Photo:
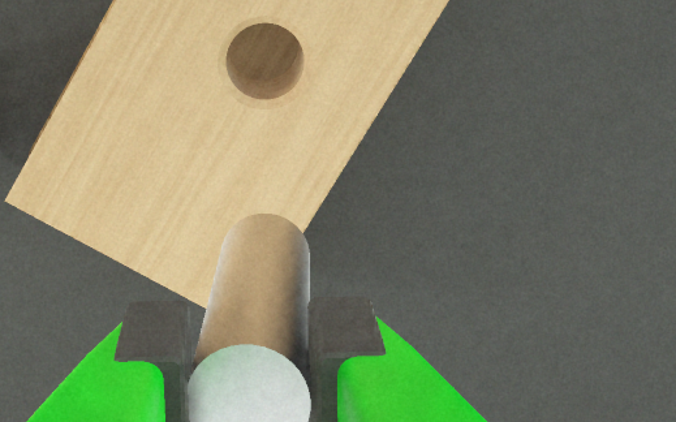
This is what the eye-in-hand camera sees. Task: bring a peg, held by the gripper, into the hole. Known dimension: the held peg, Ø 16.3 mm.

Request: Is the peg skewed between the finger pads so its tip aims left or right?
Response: right
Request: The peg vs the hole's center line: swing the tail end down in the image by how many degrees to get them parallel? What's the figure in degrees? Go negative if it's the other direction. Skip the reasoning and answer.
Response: 2
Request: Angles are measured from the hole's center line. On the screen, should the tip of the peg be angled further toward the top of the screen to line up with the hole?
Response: Yes
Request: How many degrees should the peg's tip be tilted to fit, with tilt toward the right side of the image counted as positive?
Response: -4°
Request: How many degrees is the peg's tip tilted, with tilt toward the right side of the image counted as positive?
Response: 4°
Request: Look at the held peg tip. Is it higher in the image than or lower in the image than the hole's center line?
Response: lower
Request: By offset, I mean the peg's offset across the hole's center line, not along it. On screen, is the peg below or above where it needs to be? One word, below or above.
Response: below
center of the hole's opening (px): (265, 63)
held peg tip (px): (265, 255)
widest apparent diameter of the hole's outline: 79 px
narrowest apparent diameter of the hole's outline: 77 px
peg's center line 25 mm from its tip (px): (258, 312)
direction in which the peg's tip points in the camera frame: [0.07, -0.18, 0.98]
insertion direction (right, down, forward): [0.00, -0.21, 0.98]
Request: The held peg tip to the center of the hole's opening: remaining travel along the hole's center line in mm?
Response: Hard to tell when looking along the axis: probably 27 to 49 mm. A look from the side would help.
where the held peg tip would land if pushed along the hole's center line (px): (259, 180)
